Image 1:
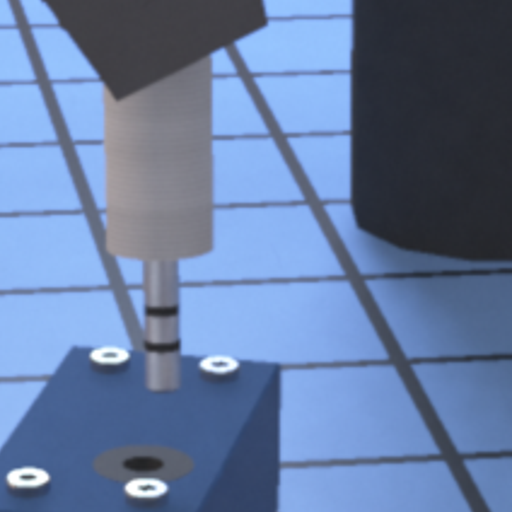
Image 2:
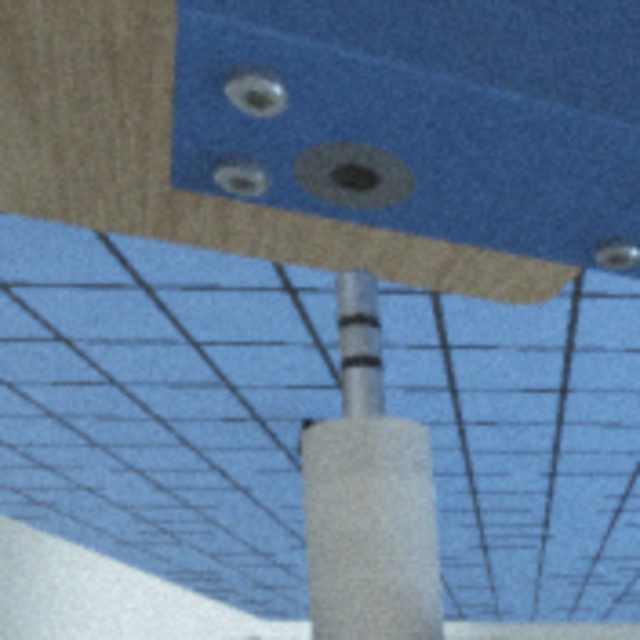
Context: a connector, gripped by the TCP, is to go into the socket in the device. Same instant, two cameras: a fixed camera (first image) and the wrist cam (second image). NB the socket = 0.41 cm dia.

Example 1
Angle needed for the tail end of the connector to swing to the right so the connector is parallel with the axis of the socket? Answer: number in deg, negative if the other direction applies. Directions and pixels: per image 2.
-5
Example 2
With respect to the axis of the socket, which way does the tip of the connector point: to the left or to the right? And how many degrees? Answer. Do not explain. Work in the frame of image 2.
left, 5°
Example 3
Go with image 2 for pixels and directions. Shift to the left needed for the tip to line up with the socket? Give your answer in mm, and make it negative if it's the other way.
+0.4
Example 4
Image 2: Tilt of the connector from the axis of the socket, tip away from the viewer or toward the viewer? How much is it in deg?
away, 1°
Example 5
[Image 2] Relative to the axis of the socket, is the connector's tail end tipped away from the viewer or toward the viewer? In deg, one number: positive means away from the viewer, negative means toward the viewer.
-1
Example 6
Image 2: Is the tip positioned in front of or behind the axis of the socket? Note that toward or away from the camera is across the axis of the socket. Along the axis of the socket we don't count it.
behind
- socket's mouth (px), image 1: (143, 464)
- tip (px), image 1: (163, 390)
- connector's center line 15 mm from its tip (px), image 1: (160, 237)
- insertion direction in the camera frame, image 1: [-0.01, 0.88, 0.48]
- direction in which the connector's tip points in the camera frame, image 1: [0.01, 0.92, 0.39]
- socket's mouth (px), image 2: (355, 177)
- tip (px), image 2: (356, 274)
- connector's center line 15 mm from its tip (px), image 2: (366, 448)
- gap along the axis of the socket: 7.6 mm
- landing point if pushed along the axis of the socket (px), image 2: (359, 190)
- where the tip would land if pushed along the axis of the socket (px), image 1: (163, 463)
